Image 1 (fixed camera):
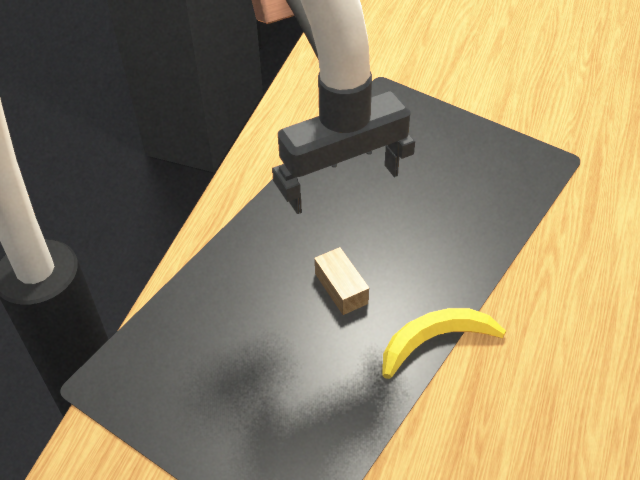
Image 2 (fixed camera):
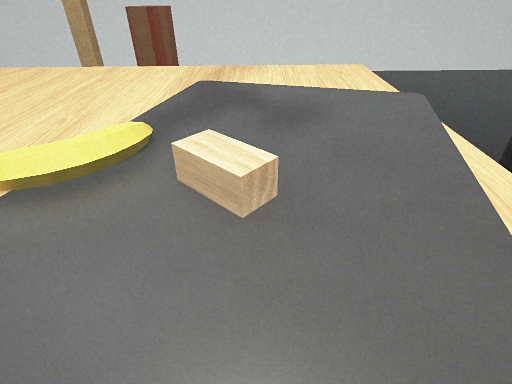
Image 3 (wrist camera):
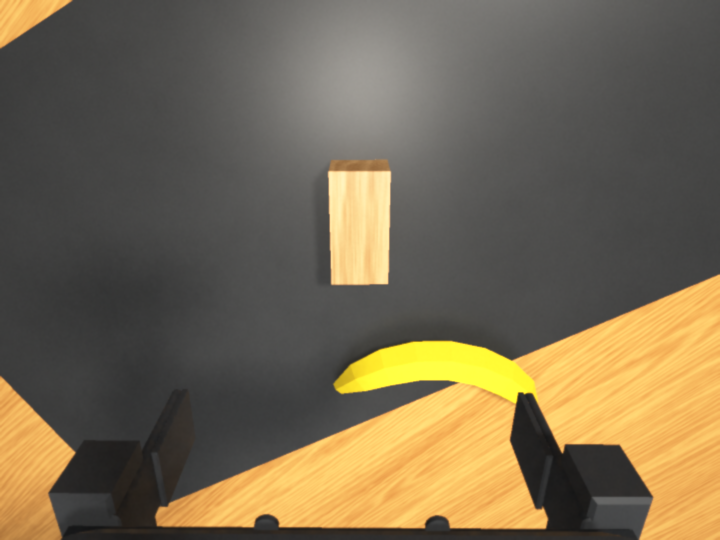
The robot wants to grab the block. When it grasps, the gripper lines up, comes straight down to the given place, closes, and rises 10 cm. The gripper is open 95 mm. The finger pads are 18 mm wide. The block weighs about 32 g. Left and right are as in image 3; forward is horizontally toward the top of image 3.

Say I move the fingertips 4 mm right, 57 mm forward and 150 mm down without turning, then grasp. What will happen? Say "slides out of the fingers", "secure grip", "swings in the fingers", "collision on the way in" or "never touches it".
never touches it

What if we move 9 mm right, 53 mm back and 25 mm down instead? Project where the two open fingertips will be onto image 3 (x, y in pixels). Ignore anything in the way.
[254, 481] and [502, 482]

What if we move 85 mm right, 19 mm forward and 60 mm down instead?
[450, 270] and [694, 273]
